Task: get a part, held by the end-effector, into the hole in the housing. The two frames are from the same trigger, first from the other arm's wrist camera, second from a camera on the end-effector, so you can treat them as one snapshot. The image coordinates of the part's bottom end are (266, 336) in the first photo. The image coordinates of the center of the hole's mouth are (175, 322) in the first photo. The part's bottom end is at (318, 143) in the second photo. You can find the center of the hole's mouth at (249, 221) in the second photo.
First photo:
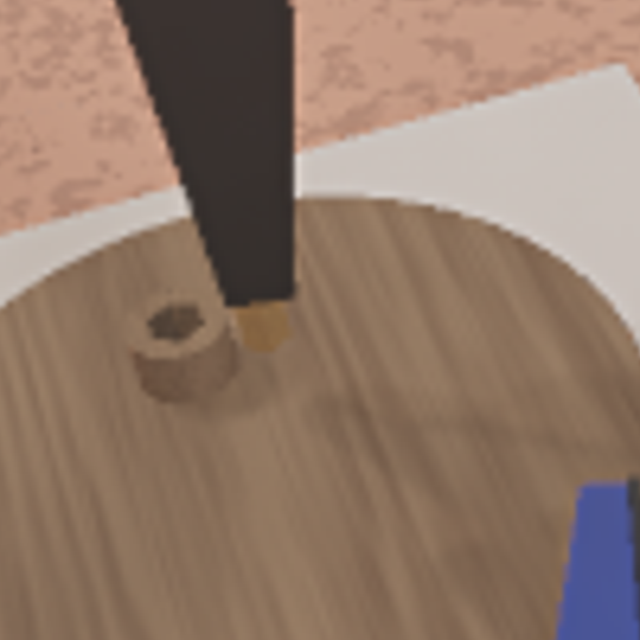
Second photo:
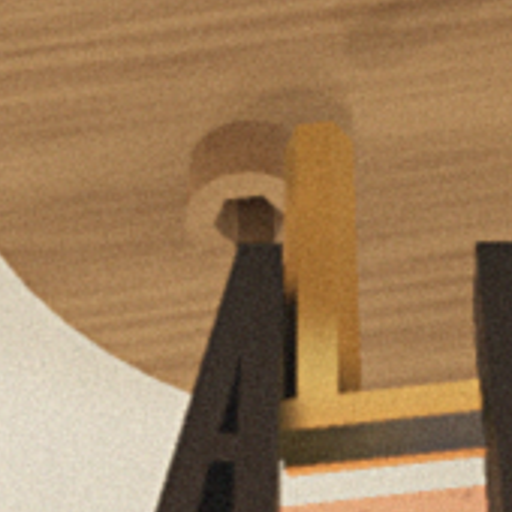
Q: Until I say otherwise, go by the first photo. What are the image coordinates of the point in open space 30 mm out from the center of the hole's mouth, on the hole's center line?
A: (111, 116)

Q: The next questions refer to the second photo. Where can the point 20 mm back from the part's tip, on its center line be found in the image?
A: (321, 295)

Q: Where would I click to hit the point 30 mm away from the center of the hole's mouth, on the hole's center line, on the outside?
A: (243, 458)

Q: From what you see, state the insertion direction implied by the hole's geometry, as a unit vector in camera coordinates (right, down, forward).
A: [-0.01, -0.66, 0.75]

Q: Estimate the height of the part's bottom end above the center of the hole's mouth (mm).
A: 1

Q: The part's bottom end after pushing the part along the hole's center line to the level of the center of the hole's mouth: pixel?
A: (318, 136)

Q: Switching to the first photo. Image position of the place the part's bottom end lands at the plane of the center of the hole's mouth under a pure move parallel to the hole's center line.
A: (268, 342)

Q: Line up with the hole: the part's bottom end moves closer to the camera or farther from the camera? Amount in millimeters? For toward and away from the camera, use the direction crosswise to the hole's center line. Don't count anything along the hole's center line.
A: 8 mm farther

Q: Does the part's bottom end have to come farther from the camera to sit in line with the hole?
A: Yes

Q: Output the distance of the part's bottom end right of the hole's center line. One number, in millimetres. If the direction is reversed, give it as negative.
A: +9

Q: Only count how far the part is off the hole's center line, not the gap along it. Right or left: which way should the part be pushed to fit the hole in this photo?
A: It should be pushed to the left.
